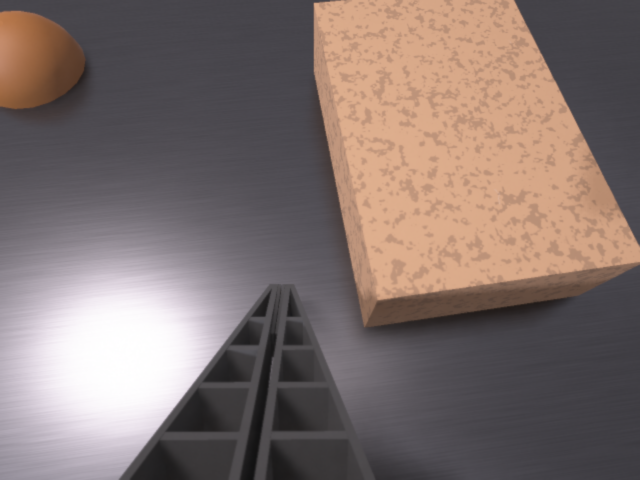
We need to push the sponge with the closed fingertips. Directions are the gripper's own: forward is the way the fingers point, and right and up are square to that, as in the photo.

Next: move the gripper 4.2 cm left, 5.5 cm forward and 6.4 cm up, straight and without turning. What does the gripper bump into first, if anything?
Nothing
